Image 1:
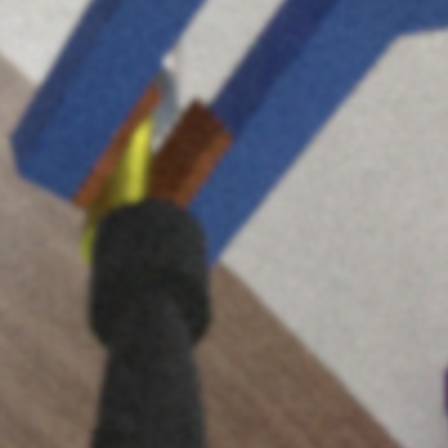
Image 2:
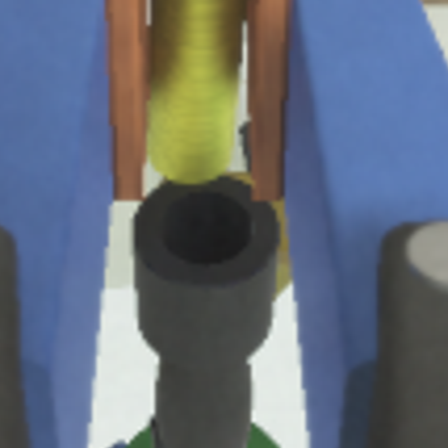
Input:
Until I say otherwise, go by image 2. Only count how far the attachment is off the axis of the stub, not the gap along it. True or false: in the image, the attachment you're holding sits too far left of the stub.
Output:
False

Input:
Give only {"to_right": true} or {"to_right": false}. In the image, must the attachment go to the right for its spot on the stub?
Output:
{"to_right": false}

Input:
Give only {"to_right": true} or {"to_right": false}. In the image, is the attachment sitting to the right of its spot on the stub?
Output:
{"to_right": true}

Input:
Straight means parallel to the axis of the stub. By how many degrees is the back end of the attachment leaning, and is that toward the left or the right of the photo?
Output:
2.6°, toward the right.

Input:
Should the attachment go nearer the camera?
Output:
No
